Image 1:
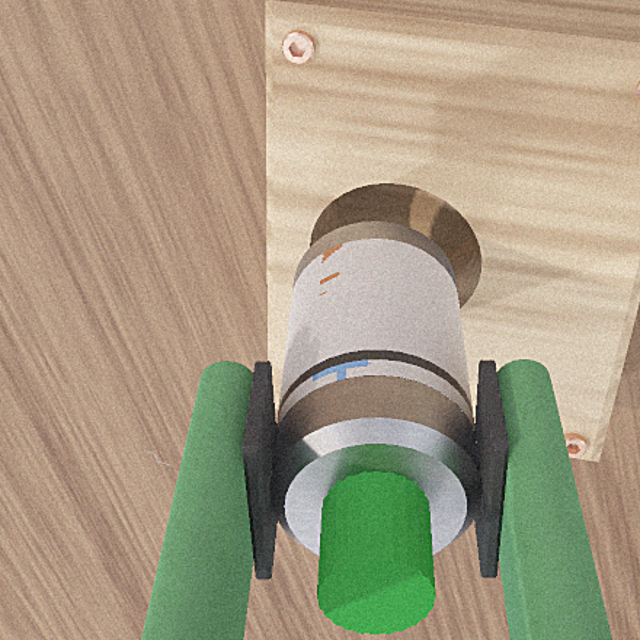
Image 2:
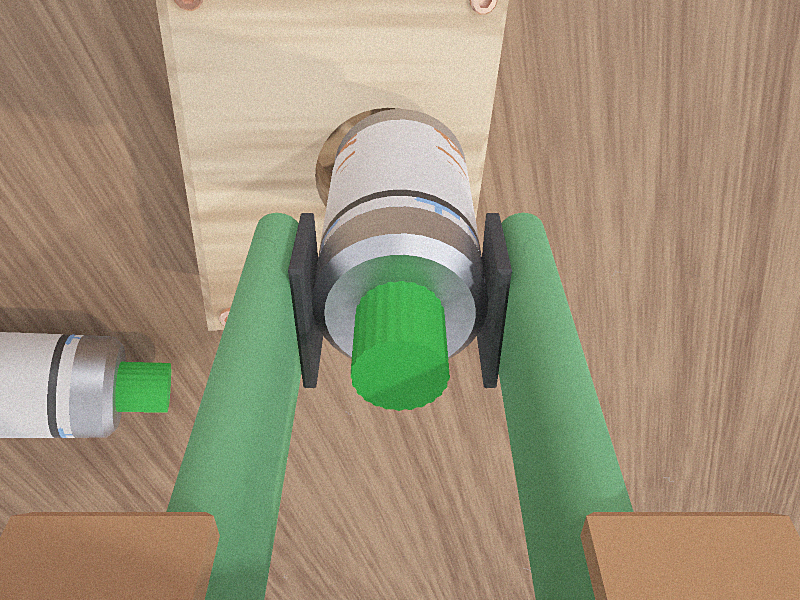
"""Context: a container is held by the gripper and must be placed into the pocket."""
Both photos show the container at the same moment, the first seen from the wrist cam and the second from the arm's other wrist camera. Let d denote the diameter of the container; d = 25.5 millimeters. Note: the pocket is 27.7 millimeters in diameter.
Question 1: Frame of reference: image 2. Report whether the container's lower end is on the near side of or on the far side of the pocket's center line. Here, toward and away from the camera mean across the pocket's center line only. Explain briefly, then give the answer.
Image 2: leading end at [400, 167], pocket at [384, 174]
Image 1: leading end at [374, 282], pocket at [394, 258]
Let g be the gap along the axis, d the offset away from image 2's camera, and s the offset to the right in image 2
s ≈ 3.4 mm
In image 2 it looks -0.2 mm out along the axis: 0.48 g + 0.87 d - 0.02 s = -0.2
In image 1 it looks 4.5 mm out along the axis: 0.58 g - 0.71 d + 0.4 s = 4.5
Solving: g = 3.1 mm, d = -1.9 mm
Answer: Near side
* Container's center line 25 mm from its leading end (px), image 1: [375, 391]
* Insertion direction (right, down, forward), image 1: [0.17, -0.52, 0.84]
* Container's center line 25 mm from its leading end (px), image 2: [400, 237]
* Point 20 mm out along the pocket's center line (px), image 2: [401, 226]
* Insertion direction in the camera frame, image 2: [-0.17, -0.61, 0.77]
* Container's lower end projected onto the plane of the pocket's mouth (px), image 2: [397, 160]
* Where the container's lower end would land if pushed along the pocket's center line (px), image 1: [377, 271]
